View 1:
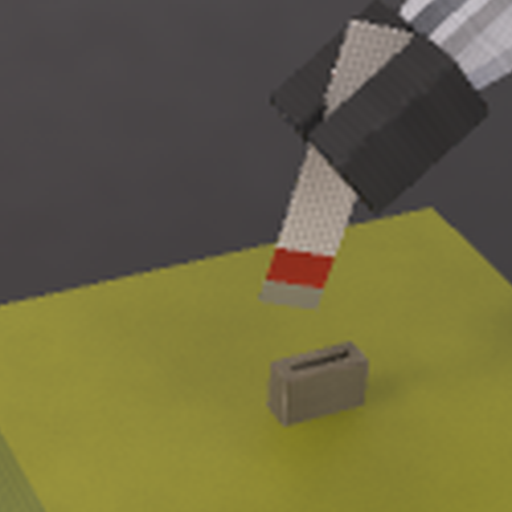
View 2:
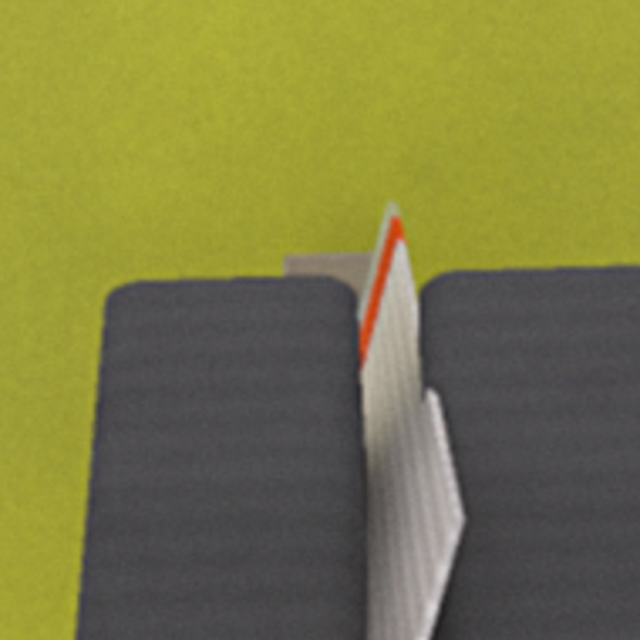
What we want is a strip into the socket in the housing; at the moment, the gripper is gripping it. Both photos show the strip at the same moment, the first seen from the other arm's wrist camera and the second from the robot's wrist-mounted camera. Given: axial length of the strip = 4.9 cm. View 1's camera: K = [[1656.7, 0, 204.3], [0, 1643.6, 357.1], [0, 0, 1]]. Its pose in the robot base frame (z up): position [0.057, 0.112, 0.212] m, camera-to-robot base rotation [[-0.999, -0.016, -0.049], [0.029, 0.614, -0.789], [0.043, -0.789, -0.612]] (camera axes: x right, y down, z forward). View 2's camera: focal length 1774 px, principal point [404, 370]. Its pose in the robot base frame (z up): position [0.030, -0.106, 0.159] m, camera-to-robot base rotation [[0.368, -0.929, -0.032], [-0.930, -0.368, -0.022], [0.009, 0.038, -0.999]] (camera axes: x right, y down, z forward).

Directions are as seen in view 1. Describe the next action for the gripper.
Swing the strip's tail end 12° left and 10° toward the camera, pivoting on its leading end. Roll it 16° counterclockwise, as seen from its tail end. Shift the strip 6 mm right and 1 mm away from the camera. Then guide it straight in.

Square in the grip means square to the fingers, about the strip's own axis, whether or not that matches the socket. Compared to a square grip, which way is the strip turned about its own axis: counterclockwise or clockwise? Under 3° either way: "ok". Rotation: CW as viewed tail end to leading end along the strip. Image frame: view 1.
Clockwise
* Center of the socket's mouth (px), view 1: [320, 360]
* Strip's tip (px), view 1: [287, 304]
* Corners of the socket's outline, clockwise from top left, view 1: [289, 365], [346, 350], [350, 355], [293, 370]
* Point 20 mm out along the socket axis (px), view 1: [331, 262]
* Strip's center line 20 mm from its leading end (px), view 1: [324, 196]
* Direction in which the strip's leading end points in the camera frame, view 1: [-0.26, 0.84, 0.48]
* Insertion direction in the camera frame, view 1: [-0.04, 0.79, 0.61]
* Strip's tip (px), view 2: [371, 282]
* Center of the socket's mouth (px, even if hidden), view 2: [335, 373]
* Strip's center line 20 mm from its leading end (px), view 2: [384, 386]
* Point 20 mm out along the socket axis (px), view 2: [324, 388]
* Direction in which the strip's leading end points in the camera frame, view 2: [-0.05, -0.30, 0.95]
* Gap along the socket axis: 11 mm
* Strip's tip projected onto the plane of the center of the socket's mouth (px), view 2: [372, 284]
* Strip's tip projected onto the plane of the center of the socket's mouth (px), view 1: [282, 359]

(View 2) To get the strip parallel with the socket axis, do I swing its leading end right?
Yes

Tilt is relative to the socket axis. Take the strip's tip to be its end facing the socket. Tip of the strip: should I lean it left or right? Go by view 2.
Right.
